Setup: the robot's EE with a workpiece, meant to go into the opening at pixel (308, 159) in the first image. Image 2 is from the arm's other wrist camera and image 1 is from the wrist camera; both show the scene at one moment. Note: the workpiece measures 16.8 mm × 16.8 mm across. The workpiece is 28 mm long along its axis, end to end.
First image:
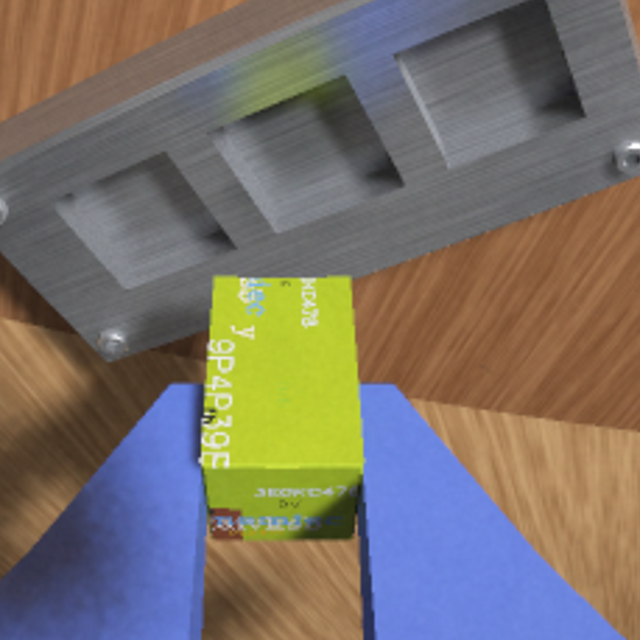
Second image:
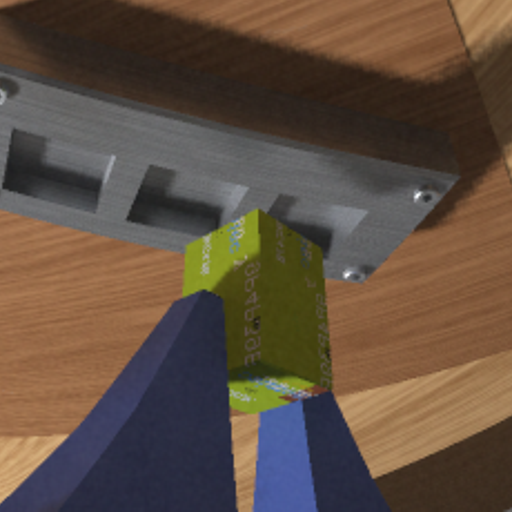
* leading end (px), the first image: (282, 321)
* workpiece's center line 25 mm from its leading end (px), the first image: (282, 486)
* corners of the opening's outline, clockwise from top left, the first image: (206, 133), (345, 74), (405, 185), (276, 234)
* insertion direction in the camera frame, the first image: [0.01, -0.65, 0.76]
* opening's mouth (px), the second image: (184, 205)
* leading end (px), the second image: (254, 246)
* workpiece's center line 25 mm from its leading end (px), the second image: (255, 375)
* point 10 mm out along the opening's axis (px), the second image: (182, 246)
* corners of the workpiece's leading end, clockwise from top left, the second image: (185, 243), (258, 206), (321, 246), (250, 279)
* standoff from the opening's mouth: 14.8 mm
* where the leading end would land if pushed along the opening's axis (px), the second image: (252, 181)
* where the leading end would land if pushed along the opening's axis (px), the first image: (283, 243)
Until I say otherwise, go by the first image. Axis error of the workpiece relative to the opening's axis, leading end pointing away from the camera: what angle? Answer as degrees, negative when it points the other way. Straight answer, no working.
0
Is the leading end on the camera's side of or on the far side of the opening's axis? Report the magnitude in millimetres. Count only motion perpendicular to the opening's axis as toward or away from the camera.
far side, 14.9 mm
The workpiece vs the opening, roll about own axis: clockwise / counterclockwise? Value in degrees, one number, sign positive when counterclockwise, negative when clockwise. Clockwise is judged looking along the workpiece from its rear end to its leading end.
-27
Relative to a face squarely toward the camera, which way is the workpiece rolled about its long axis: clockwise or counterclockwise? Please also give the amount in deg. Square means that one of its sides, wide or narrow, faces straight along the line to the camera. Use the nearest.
0°
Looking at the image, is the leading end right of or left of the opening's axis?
left
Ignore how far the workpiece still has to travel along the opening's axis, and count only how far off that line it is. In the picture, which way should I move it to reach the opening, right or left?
right
